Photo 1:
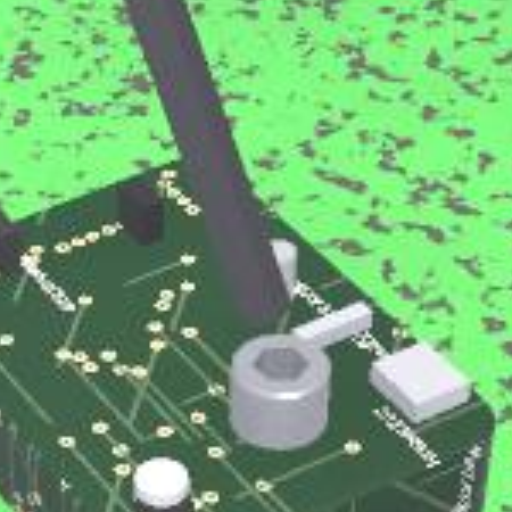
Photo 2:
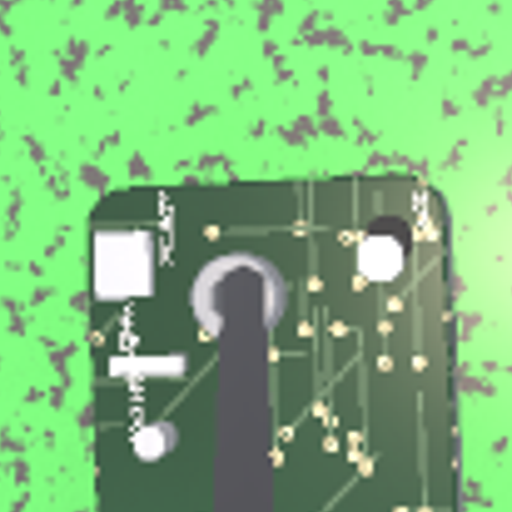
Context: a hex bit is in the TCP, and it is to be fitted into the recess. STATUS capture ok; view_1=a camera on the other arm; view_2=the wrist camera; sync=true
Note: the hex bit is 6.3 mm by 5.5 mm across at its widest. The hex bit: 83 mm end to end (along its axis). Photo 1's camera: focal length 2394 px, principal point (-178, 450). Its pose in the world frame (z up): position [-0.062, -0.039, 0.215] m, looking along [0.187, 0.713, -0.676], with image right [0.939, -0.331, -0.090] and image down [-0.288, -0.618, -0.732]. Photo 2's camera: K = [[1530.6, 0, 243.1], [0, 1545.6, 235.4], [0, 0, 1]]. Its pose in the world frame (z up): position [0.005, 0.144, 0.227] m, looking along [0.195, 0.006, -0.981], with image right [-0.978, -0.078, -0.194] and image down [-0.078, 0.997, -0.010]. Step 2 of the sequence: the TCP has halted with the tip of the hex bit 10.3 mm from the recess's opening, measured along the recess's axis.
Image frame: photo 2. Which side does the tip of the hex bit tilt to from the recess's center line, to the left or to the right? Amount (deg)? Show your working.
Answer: Tip at (243, 285)
50 mm back along its center line: (243, 465)
If it were straight, that would be at (142, 296)
The difference has a component of 92.7 px to the right
At about 10.09 px/mm, that's 92.7 / 10.09 = 9.2 mm
Its rear end leans asin(9.2 / 50) = 11° that way, so its tip points to the left
Final answer: left, 11 degrees

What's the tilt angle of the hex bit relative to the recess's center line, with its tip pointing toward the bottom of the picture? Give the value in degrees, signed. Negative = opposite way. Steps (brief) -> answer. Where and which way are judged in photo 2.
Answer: Tip at (243, 285)
50 mm back along its center line: (243, 465)
If it were straight, that would be at (142, 296)
The difference has a component of 170.3 px toward the bottom of the picture
At about 10.47 px/mm, that's 170.3 / 10.47 = 16.3 mm
Its rear end leans asin(16.3 / 50) = 19° that way, so its tip points toward the top of the picture
Final answer: -19

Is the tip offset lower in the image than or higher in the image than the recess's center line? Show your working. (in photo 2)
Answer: Tip at (243, 285), recess at (233, 298)
Gap along the axis ≈ 10.3 mm
Pushed straight in, it lands at (258, 283)
Its miss has a component of 14.6 px toward the top of the picture
Scale that way ≈ 7.49 px/mm
Offset = 14.6 / 7.49 = 1.9 mm
Final answer: higher

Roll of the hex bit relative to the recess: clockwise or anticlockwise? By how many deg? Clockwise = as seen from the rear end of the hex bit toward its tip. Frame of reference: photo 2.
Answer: clockwise, 4 degrees

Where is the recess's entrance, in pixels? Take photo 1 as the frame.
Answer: (280, 363)

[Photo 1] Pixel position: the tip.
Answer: (267, 315)

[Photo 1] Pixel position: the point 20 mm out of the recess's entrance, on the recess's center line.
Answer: (287, 230)

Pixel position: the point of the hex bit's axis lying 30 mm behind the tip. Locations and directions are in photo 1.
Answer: (185, 87)

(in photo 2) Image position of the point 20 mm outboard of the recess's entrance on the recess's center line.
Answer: (200, 303)

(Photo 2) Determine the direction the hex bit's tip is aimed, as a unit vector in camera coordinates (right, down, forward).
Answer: [0.00, -0.32, 0.95]

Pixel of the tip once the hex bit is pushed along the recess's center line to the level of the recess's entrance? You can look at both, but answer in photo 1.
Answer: (264, 382)

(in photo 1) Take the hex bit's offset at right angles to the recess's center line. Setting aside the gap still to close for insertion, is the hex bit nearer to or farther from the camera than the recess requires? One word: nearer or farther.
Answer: nearer

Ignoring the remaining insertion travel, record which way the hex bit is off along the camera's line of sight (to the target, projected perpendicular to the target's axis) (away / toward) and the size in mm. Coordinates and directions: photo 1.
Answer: Toward, 3.6 mm

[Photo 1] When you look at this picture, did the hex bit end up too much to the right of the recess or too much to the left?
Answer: left
